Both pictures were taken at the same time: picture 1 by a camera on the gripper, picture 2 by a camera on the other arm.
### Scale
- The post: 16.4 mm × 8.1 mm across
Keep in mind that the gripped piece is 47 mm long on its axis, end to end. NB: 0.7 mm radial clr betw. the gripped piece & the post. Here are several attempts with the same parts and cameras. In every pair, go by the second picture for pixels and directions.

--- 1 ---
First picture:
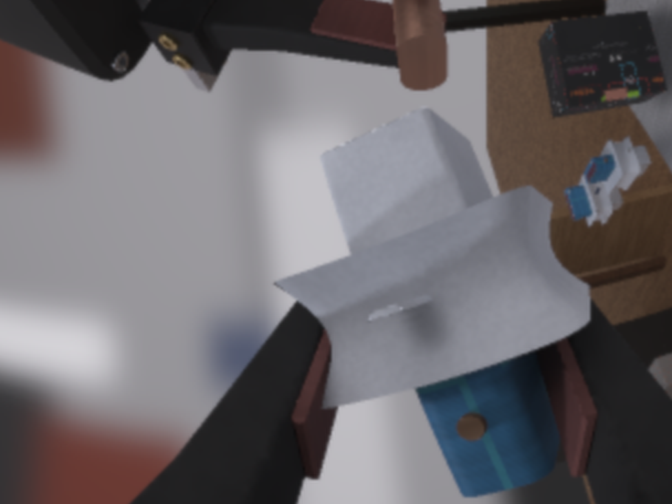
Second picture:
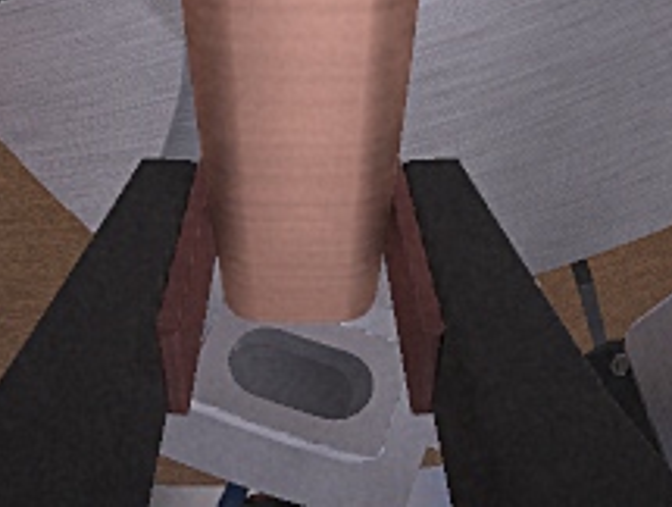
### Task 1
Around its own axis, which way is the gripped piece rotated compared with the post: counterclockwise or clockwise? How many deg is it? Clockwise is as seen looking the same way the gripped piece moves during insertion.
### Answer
counterclockwise, 19.0°

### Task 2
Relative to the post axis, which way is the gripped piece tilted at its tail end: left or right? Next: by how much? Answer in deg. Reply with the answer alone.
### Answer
left, 7.4°

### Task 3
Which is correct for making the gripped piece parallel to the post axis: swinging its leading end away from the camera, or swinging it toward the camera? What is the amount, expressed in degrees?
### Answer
away, 13.8°

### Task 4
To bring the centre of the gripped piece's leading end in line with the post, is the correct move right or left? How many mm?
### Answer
left, 0.2 mm

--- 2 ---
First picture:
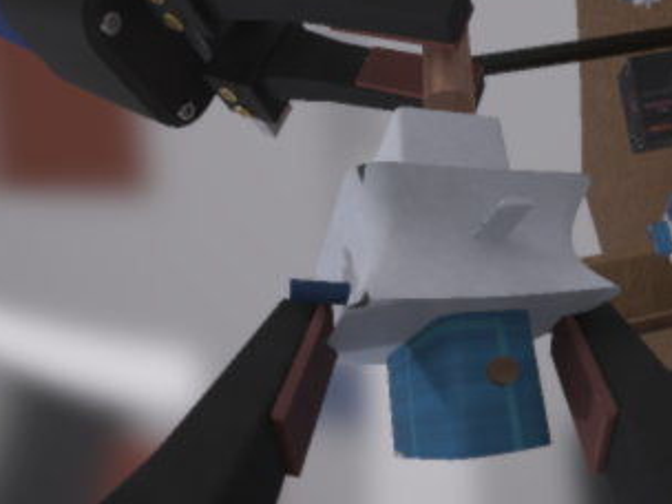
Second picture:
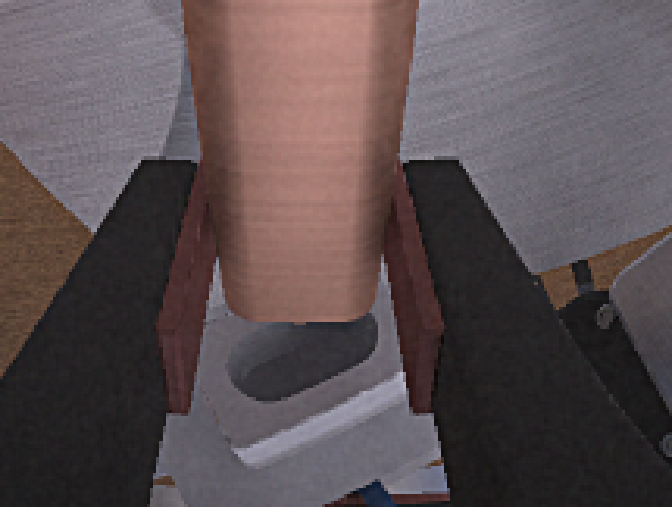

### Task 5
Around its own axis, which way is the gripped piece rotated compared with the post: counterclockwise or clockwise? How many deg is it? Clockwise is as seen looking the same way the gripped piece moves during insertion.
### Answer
clockwise, 27.3°

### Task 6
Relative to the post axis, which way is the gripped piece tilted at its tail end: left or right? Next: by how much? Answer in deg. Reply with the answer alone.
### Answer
right, 2.9°

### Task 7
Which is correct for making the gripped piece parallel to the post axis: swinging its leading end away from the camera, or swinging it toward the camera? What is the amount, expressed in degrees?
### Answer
away, 4.6°

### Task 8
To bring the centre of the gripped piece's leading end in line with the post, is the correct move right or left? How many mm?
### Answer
left, 0.4 mm

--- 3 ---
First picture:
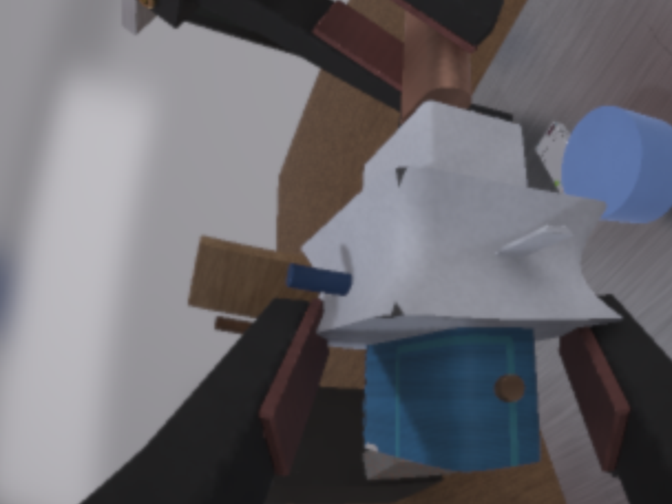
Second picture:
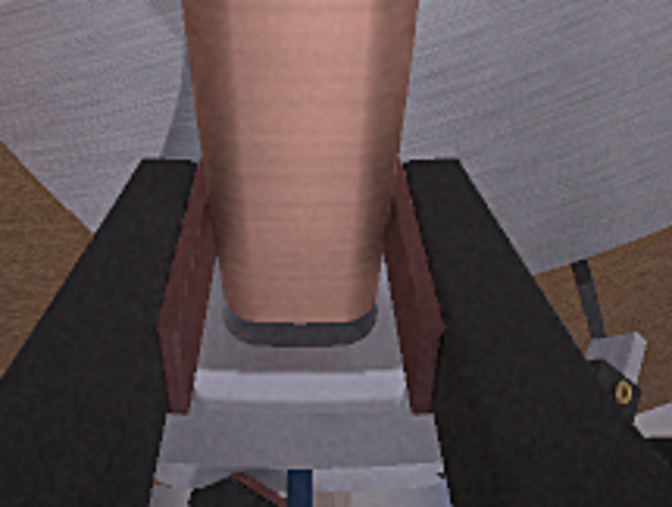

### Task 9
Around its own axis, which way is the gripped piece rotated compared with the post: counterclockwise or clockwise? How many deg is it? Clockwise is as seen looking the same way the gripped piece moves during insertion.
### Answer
0.0°

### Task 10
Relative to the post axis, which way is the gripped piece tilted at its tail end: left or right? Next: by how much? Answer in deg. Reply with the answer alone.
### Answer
left, 0.2°

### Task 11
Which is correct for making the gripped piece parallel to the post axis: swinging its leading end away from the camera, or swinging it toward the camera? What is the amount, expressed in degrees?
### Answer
away, 0.1°

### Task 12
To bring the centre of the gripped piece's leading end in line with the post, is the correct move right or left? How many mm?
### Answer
0.0 mm

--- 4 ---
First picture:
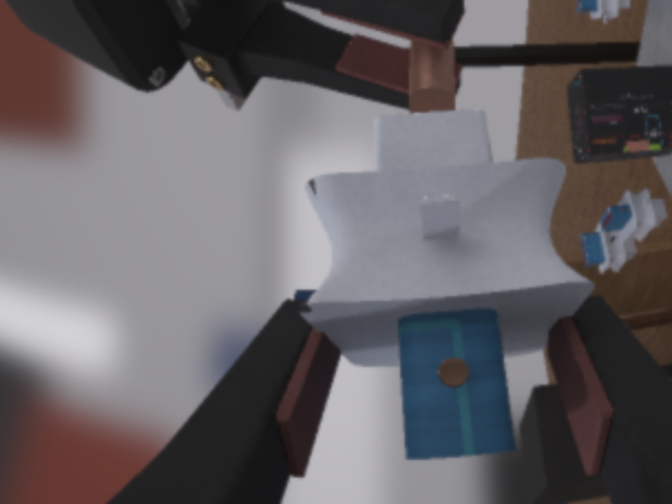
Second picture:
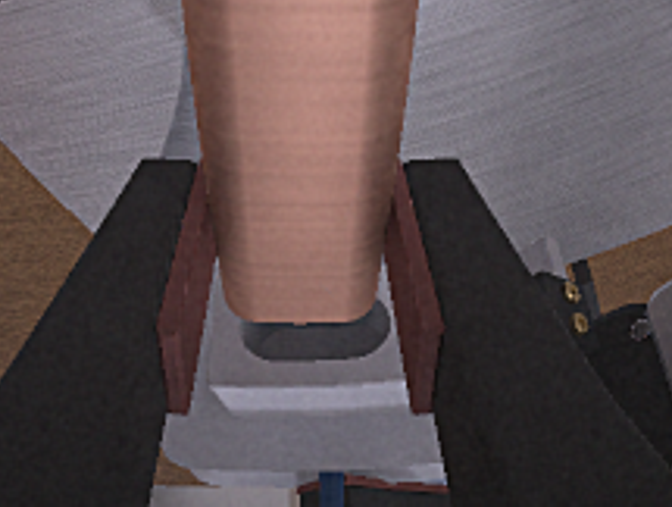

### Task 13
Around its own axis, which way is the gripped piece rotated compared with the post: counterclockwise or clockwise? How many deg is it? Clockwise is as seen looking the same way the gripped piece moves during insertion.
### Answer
counterclockwise, 0.3°

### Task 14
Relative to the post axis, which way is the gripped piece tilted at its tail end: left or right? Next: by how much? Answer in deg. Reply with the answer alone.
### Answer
right, 5.9°

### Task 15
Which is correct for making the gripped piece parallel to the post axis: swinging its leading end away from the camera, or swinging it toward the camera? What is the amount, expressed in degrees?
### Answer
away, 4.2°

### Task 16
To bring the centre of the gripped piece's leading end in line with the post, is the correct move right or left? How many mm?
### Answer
left, 1.7 mm
